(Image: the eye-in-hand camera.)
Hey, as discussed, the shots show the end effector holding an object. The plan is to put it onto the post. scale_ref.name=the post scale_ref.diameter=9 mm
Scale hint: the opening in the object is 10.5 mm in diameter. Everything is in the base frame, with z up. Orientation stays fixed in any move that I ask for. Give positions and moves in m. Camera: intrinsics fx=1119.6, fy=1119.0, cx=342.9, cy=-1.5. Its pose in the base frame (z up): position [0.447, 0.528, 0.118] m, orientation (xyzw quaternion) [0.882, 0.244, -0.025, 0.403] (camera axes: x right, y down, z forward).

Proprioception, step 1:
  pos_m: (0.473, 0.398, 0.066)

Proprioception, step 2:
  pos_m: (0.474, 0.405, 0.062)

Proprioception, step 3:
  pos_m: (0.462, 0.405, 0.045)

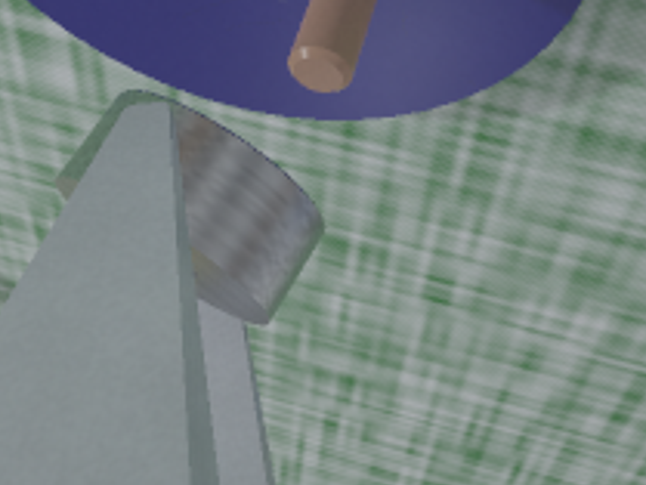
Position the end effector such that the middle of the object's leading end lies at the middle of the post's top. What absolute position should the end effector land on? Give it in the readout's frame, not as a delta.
(0.469, 0.410, 0.029)
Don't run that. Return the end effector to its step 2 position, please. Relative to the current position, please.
(0.012, 0.000, 0.017)
